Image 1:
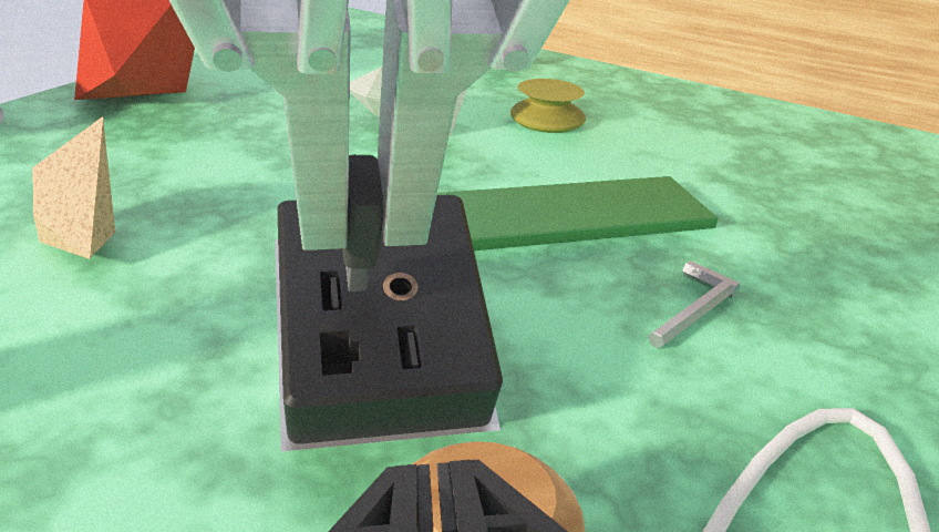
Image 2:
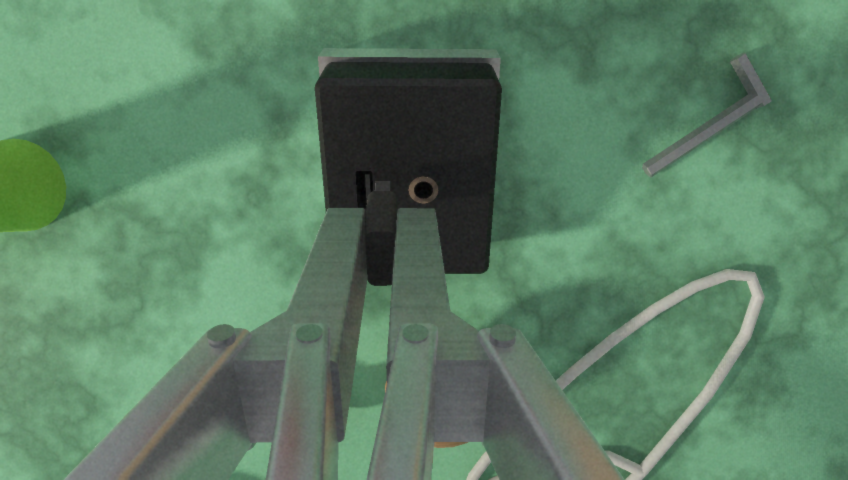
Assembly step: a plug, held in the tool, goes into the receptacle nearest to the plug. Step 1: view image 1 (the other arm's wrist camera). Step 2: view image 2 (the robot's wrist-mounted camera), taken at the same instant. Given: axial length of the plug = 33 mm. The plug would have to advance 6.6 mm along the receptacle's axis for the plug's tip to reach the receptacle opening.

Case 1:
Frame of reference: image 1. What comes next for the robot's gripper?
Swing the plug's rear end 2° to the left, pivoting on its tip. Shift the plug 6.1 mm to the left and 0.7 mm toward the viewer. Then guide it straight in.
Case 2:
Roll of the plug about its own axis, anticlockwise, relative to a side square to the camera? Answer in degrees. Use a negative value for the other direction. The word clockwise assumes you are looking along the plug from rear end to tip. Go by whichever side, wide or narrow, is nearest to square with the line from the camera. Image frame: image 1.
9
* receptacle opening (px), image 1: (331, 290)
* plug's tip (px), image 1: (355, 272)
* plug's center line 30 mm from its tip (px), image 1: (363, 189)
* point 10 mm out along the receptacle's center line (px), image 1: (330, 266)
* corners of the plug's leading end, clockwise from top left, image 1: (344, 254), (362, 254), (366, 291), (348, 292)
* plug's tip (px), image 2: (383, 198)
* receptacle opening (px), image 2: (364, 189)
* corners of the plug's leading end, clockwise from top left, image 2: (375, 180), (390, 180), (391, 216), (376, 216)
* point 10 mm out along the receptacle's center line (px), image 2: (361, 204)
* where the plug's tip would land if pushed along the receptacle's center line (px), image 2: (384, 189)
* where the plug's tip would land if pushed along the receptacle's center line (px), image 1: (355, 288)
